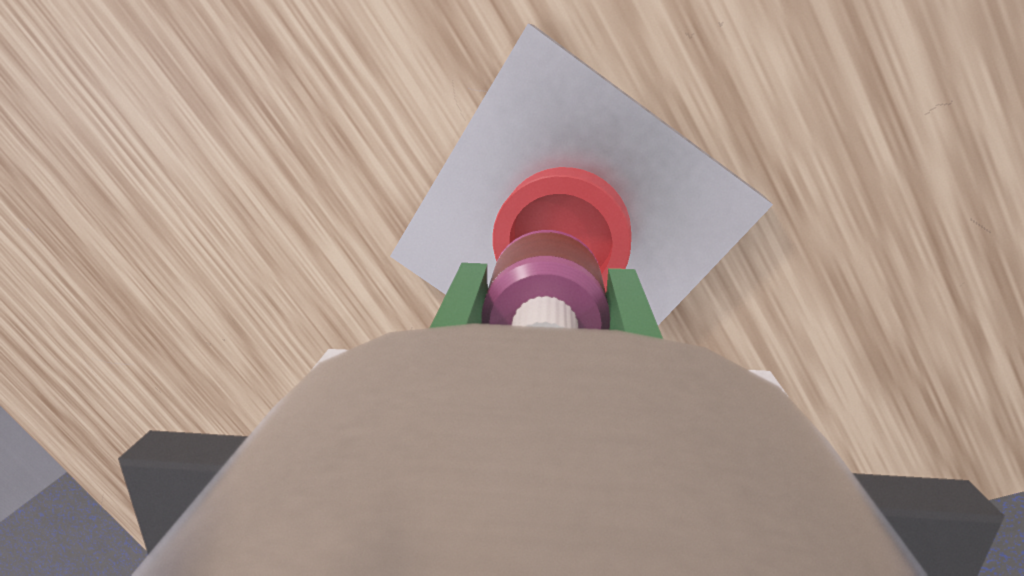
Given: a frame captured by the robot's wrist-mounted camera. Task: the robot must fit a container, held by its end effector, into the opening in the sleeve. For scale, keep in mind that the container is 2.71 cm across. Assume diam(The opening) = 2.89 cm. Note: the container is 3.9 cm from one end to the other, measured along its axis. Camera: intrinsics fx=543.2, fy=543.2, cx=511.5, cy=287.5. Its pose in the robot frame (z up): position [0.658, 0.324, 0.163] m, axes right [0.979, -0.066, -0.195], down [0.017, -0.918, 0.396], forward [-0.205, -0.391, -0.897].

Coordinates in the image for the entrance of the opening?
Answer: (559, 244)

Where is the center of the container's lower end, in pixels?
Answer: (546, 279)

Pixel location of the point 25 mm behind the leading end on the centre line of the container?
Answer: (545, 321)

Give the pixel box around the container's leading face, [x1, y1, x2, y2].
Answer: [501, 235, 592, 320]

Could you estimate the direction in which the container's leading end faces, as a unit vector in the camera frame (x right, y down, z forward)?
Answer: [0.07, -0.37, 0.93]

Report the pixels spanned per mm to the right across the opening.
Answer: 3.6

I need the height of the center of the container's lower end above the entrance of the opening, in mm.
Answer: 18 mm

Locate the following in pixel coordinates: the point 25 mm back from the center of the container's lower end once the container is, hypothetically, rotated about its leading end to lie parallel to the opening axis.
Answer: (530, 324)

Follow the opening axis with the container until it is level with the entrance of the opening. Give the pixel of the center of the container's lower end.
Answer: (555, 255)

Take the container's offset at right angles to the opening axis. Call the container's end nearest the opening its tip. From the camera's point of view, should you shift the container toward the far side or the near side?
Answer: The near side

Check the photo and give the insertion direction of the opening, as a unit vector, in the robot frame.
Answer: [0.00, 0.00, -1.00]

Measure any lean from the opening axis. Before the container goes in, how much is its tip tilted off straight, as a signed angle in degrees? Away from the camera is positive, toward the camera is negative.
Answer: +4°

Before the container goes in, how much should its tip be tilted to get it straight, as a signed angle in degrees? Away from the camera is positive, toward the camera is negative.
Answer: -4°

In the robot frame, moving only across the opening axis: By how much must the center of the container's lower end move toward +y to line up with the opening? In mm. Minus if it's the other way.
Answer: +3

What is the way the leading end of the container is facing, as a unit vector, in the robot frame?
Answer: [-0.12, -0.03, -0.99]
